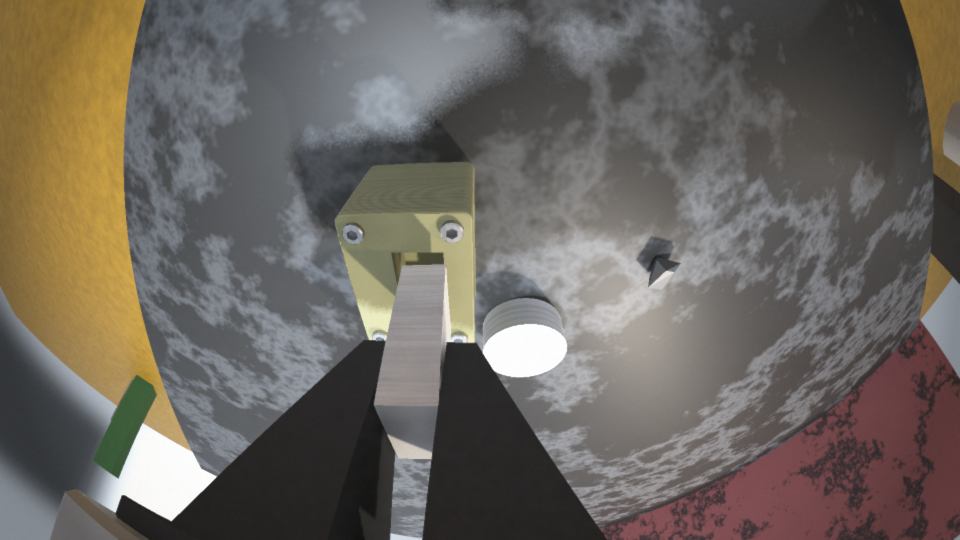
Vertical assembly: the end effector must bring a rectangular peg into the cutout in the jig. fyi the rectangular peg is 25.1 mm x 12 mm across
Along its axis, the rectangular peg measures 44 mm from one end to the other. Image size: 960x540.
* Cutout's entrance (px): [421, 289]
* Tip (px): [428, 299]
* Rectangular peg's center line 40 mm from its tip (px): [416, 421]
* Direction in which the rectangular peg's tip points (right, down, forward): [-0.04, -0.59, 0.80]
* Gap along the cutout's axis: 6.6 mm
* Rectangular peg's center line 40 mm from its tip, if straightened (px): [409, 423]
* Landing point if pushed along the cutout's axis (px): [430, 285]
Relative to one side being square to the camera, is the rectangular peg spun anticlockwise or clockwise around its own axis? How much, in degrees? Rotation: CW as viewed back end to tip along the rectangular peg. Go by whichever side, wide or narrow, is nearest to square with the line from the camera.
Anticlockwise, 10°
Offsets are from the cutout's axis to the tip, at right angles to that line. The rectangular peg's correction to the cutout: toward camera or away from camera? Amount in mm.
Away from camera, 2.5 mm.
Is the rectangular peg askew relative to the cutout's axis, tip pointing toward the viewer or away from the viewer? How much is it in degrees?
Away, 2°
